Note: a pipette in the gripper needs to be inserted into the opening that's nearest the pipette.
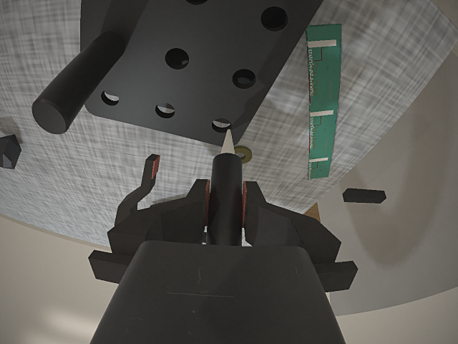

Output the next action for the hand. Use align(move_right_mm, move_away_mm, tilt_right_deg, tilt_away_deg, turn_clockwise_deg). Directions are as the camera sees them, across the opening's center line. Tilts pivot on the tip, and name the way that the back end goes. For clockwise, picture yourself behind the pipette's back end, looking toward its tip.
align(-5.5, -4.0, 0, -1, 0)
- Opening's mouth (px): (221, 125)
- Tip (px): (228, 130)
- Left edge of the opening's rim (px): (211, 125)
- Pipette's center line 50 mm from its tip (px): (226, 189)
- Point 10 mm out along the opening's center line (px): (220, 135)
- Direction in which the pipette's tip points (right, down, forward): [0.03, -0.82, 0.57]
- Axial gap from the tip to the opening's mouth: 0.2 mm
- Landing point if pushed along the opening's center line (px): (228, 130)
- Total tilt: 1 degree
